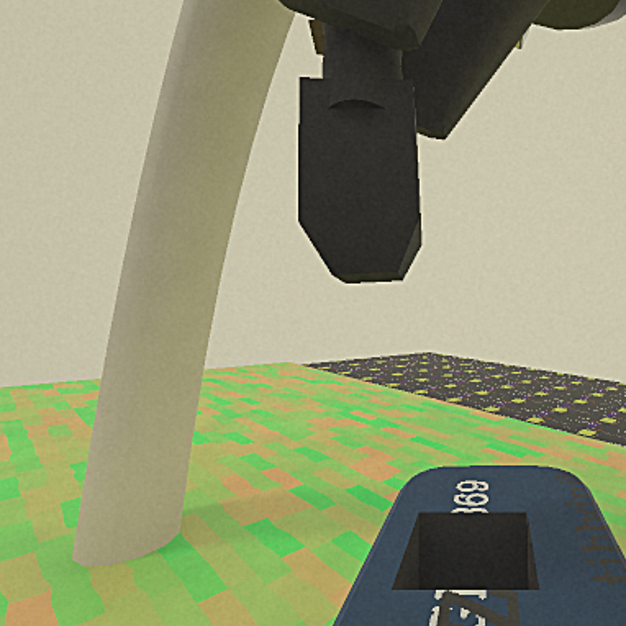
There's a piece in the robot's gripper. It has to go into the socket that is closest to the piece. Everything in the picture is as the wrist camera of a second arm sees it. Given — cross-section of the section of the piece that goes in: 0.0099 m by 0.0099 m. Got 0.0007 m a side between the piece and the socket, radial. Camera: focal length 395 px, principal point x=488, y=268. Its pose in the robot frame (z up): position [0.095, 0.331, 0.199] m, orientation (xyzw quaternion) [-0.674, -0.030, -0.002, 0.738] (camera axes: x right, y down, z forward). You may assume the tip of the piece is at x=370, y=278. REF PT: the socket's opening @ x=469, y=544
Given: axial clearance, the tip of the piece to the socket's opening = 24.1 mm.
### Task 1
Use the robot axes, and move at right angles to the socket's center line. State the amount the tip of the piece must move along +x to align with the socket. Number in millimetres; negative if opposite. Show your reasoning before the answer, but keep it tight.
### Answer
Move right ≈ 9.3 mm, along [0.98, 0.21, 0.05]
Move farther from the camera ≈ -1.5 mm, along [-0.21, 0.98, -0.01]
x: 9.3 × 0.98 + -1.5 × -0.21 = 9.4 mm
=> 9.4

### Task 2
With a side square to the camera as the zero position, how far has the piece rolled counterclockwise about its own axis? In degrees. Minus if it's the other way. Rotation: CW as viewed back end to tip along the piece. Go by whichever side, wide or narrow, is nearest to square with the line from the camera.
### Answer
-8

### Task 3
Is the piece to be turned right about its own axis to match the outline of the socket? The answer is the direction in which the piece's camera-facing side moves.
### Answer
No

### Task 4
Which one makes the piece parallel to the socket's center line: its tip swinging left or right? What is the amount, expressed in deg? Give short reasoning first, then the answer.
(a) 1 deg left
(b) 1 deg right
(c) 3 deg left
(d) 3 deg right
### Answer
Tip at x=370, y=278
20 mm back along its center line: x=365, y=87
If it were straight, that would be at x=374, y=77
The difference has a component of 10.8 px left
At about 10.25 px/mm, that's 10.8 / 10.25 = 1.1 mm
Its back end leans asin(1.1 / 20) = 3° that way, so its tip points right
=> c

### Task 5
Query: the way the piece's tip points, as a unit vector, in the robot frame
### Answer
[0.12, -0.07, -0.99]

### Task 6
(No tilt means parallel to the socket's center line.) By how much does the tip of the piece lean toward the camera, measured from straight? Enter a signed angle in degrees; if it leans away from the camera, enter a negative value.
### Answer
5°

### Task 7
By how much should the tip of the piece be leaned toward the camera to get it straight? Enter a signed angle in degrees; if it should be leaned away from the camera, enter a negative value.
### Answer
-5°

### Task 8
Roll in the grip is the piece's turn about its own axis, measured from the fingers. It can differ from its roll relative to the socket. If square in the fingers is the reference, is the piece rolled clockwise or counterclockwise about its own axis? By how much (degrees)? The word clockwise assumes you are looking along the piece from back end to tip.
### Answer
Counterclockwise, 9 deg

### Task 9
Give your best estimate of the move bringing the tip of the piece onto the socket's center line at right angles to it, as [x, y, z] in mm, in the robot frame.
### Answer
[9.4, 0.5, 0.5]
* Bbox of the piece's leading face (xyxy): [332, 271, 402, 283]
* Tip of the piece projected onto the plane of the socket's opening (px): x=365, y=546
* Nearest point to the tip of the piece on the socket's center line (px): x=468, y=277
